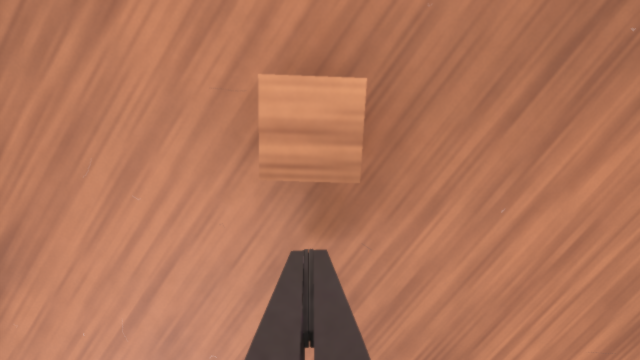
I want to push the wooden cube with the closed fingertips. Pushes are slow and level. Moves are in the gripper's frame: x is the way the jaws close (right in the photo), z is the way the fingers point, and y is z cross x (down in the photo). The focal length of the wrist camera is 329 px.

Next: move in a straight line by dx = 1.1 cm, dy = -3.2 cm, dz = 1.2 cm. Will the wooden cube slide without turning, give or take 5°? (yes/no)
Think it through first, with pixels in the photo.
The push goes from (309, 256) to (342, 141).
In the photo, it goes mostly up.
The center of mass is at (311, 126).
The push's line passes right of the center of mass.
Pushing up, right of the center of mass, turns it counterclockwise.
Answer: no

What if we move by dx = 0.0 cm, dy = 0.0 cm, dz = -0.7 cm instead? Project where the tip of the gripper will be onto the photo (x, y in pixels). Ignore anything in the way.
(309, 276)
